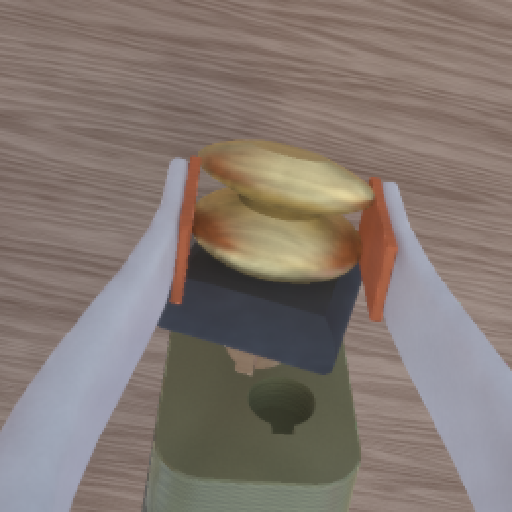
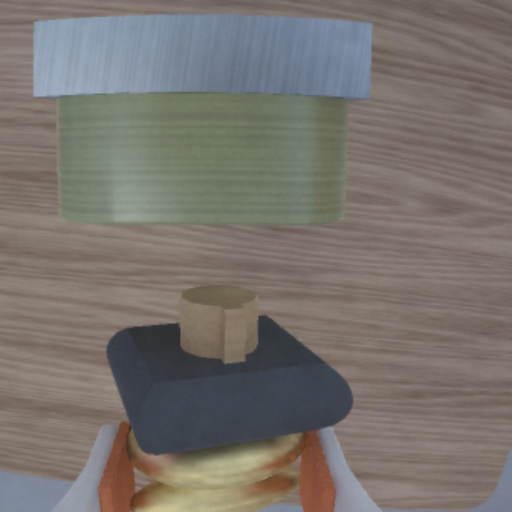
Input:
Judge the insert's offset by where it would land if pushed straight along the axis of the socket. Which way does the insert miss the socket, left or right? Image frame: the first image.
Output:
left
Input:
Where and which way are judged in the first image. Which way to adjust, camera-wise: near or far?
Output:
Far.
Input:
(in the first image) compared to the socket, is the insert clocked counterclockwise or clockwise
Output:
clockwise
